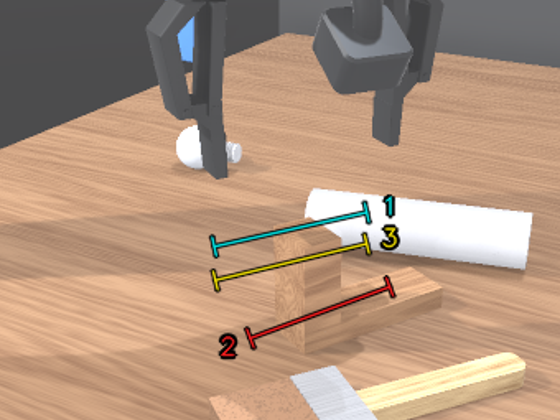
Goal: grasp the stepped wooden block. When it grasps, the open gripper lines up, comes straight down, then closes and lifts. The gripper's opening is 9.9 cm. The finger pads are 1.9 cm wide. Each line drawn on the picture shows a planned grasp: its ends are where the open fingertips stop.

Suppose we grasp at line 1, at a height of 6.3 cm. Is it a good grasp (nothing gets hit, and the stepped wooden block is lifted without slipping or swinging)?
Yes.
